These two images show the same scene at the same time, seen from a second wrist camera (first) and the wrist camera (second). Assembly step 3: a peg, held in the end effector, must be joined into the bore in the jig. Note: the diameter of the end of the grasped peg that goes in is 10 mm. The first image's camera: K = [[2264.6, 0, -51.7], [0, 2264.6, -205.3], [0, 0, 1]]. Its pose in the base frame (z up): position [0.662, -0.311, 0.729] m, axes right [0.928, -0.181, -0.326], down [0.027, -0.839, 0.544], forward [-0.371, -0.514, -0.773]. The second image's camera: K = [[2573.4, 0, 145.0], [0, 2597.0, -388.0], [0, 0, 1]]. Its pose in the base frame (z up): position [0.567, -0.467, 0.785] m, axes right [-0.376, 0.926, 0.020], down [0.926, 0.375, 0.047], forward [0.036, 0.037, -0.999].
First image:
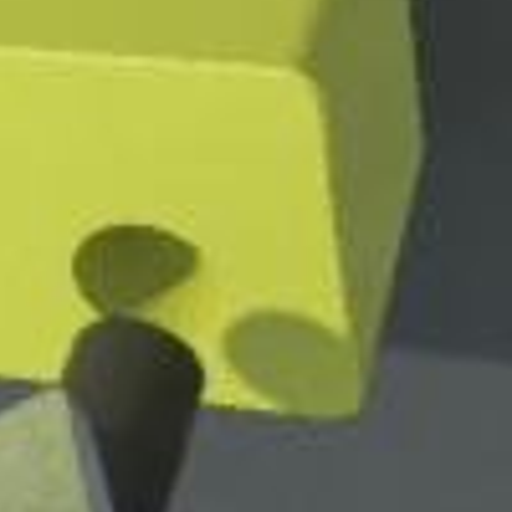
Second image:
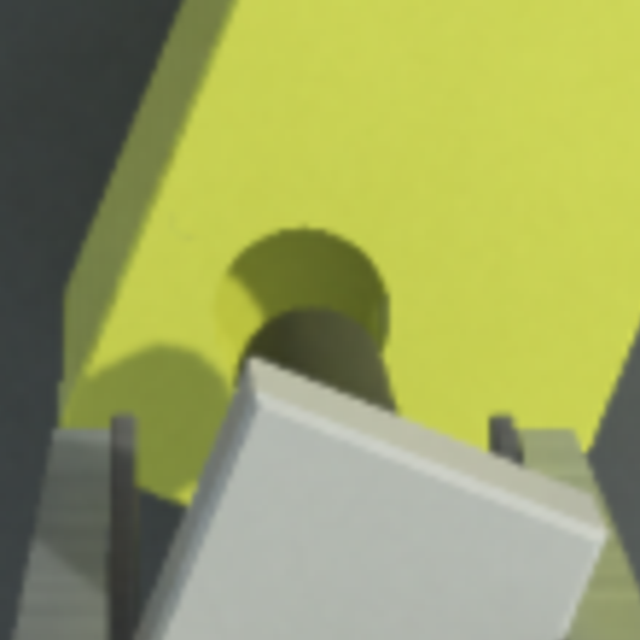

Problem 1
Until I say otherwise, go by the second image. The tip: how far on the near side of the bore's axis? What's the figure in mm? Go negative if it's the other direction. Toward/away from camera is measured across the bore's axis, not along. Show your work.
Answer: The second image: tip at [311, 383], bore at [301, 316]
The first image: tip at [138, 365], bore at [149, 284]
Let g be the gap along the axis, d the offset away from the second image's camera, and s the offset to the right in the second image
s ≈ -0.5 mm
In the second image it looks 4.2 mm out along the axis: 0.32 g + 0.95 d = 4.2
In the first image it looks 5.7 mm out along the axis: 0.75 g - 0.56 d - 0.35 s = 5.7
Solving: g = 8.5 mm, d = 1.5 mm
=> -1.5
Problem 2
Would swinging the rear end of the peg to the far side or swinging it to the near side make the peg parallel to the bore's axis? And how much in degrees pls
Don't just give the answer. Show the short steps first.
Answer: If it were straight, the peg would be seen about 20° from end-on
It's seen about 19° from end-on
Its rear end leans 20 - 19 = 1° to the near side, so its tip points to the far side
=> far side, 1°
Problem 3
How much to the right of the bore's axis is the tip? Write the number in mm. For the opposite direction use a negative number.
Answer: -0.5
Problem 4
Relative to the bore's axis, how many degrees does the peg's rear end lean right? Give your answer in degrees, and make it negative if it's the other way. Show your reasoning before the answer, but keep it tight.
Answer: Tip at [311, 383]
30 mm back along its center line: [347, 576]
If it were straight, that would be at [358, 577]
The difference has a component of 10.8 px left
At about 18.72 px/mm, that's 10.8 / 18.72 = 0.6 mm
Its rear end leans asin(0.6 / 30) = 1° that way, so its tip points right
=> -1
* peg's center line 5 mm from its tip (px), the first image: [120, 418]
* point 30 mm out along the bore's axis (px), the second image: [344, 485]
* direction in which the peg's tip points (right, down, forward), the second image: [0.00, -0.04, 1.00]
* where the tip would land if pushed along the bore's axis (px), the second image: [300, 340]
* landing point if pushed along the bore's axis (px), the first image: [168, 281]
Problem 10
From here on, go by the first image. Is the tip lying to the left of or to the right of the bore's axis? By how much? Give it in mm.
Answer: right, 1.2 mm
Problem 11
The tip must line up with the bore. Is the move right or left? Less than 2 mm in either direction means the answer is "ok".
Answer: ok
